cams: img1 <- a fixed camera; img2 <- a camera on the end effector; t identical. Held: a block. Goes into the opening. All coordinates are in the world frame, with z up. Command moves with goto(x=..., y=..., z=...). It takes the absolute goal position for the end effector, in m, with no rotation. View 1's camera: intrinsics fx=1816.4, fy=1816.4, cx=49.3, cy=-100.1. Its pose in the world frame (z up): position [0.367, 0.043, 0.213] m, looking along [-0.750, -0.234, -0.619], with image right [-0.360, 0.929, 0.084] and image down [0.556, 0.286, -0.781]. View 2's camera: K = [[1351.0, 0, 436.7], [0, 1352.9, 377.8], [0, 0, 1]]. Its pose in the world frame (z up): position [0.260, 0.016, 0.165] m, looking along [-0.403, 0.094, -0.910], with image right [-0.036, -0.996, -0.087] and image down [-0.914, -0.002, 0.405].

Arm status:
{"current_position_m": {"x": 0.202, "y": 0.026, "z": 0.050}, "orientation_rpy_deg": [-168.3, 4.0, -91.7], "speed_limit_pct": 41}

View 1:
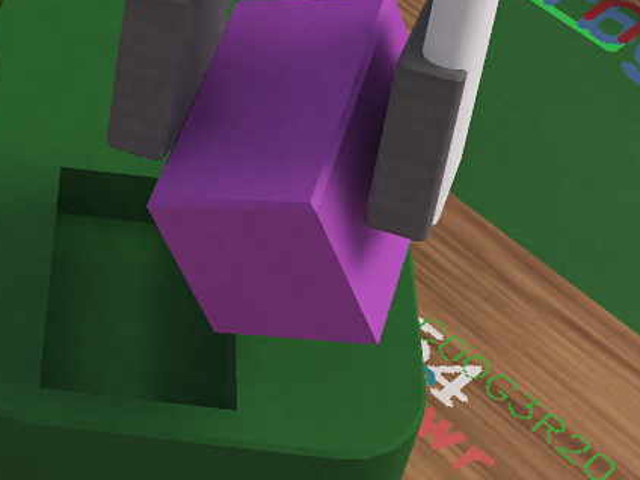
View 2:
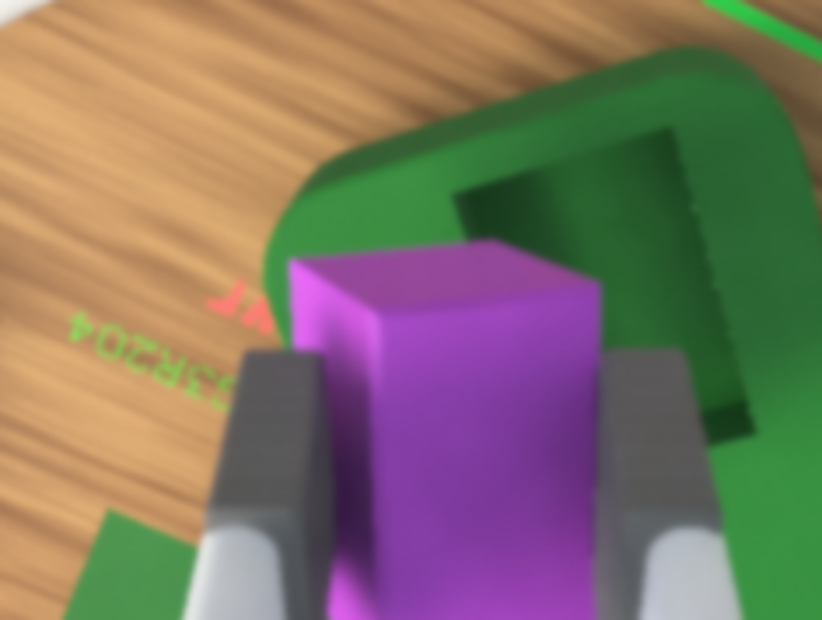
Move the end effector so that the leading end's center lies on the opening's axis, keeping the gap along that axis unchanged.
goto(x=0.206, y=0.003, z=0.050)
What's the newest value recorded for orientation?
[-168.3, 4.0, -91.7]
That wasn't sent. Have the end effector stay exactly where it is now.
goto(x=0.202, y=0.026, z=0.050)
